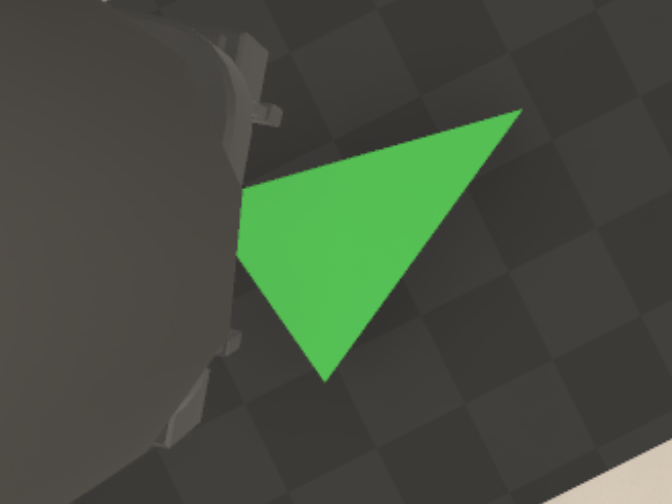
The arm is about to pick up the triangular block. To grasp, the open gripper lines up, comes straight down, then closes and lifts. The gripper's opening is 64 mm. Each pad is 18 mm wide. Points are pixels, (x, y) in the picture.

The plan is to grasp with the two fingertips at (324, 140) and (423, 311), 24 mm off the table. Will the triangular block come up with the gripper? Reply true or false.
true
